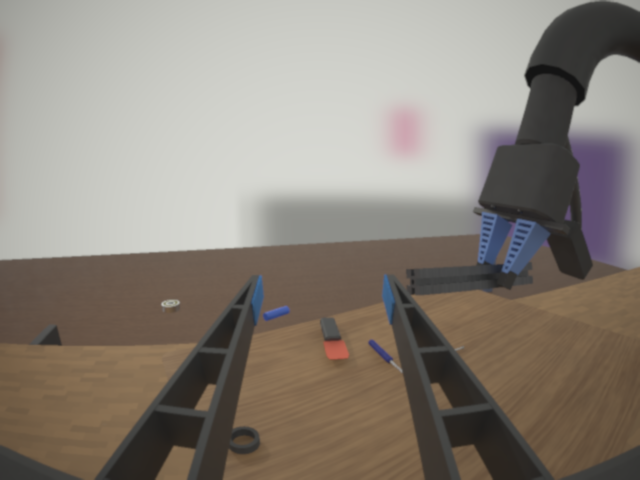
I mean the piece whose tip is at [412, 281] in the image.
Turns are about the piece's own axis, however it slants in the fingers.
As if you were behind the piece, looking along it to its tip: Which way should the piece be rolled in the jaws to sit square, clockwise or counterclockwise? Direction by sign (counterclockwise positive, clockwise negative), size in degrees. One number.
16.5

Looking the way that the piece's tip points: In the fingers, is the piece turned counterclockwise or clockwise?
Clockwise

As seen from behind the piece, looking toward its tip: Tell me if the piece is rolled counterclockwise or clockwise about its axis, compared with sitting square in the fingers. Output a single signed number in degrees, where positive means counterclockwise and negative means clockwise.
-16.5

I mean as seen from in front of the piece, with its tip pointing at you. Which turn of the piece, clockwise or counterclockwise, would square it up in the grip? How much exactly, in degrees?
Clockwise, 16.5°
